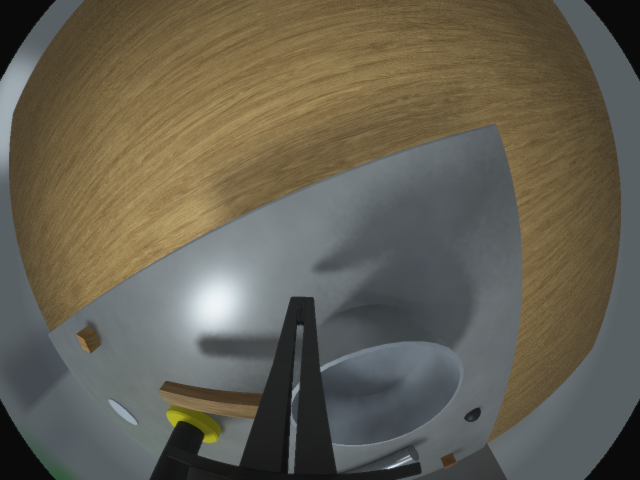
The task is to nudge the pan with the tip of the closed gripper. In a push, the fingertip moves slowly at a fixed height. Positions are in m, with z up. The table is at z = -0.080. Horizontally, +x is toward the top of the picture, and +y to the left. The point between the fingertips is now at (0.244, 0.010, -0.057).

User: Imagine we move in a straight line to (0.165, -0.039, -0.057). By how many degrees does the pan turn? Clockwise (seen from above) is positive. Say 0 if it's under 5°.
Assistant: 0

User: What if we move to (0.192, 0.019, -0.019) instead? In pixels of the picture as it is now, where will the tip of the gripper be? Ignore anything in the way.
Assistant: (289, 387)
